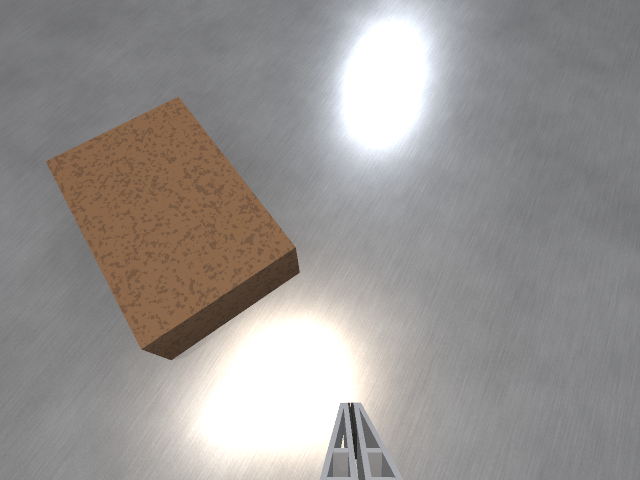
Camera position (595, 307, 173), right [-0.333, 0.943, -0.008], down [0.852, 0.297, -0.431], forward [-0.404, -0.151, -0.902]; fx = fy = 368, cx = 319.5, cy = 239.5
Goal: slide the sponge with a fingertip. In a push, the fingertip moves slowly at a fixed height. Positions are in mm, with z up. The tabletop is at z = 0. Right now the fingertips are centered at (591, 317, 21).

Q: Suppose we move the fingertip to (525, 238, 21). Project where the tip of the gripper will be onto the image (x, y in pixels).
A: (234, 209)

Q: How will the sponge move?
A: It slides, and turns counterclockwise by about 20° (seen from above).

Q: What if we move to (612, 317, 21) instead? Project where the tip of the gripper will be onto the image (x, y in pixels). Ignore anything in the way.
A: (332, 477)

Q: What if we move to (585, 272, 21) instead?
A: (247, 357)

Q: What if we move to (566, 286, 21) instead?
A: (297, 323)

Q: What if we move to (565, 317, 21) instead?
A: (369, 346)
